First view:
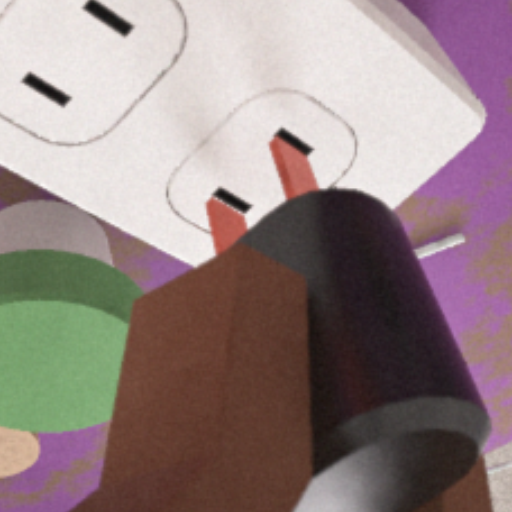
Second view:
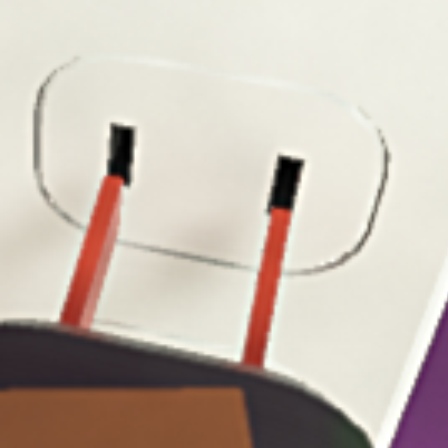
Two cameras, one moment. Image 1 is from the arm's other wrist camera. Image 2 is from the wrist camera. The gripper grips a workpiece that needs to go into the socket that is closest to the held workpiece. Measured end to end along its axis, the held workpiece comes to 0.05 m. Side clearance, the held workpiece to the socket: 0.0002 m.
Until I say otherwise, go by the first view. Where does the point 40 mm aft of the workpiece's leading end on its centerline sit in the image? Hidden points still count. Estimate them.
(326, 423)

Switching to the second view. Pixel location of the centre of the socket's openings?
(201, 171)

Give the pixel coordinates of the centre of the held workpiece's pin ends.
(193, 216)

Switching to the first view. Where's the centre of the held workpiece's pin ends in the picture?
(255, 179)

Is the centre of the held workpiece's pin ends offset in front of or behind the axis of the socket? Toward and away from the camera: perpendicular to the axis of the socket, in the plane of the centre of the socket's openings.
In front

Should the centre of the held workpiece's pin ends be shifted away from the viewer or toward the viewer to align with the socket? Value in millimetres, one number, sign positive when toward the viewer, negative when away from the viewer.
-2

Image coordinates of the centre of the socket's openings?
(262, 172)

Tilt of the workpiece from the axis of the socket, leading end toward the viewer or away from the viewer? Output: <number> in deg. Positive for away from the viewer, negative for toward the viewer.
1

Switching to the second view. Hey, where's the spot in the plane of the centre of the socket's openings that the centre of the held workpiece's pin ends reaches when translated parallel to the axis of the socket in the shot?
(200, 190)

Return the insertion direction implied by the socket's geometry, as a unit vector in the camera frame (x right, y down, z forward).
[0.28, -0.72, 0.63]

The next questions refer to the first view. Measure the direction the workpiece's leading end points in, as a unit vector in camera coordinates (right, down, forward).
[-0.18, -0.58, 0.79]

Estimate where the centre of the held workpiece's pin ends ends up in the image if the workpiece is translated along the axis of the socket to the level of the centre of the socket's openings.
(251, 166)

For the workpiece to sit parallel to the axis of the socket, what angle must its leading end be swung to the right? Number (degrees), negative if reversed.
-1

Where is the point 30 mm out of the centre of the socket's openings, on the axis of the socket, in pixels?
(315, 336)

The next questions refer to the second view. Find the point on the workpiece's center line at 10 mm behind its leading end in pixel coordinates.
(168, 318)

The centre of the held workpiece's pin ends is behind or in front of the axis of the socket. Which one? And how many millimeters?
Behind, 2 mm

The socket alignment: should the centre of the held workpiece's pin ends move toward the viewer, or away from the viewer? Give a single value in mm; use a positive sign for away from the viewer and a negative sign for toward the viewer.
-2
